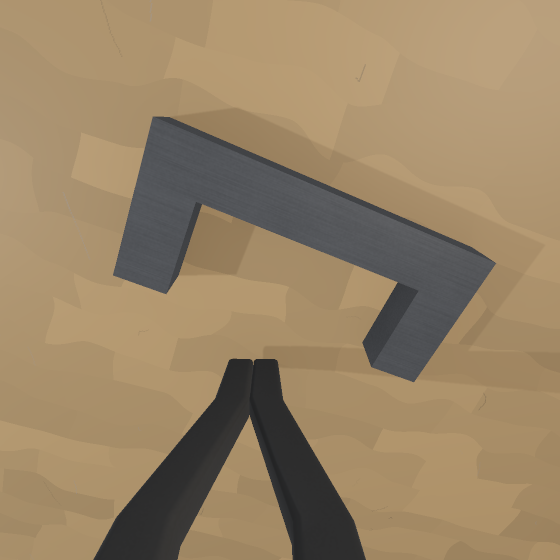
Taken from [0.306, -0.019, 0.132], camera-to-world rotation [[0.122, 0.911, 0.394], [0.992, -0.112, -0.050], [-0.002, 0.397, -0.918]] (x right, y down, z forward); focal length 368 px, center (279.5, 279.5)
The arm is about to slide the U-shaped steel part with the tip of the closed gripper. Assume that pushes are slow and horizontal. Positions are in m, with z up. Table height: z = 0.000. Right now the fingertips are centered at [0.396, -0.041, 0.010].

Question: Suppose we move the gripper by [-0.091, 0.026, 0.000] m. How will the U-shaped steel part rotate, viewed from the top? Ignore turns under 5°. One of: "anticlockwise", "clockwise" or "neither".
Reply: clockwise
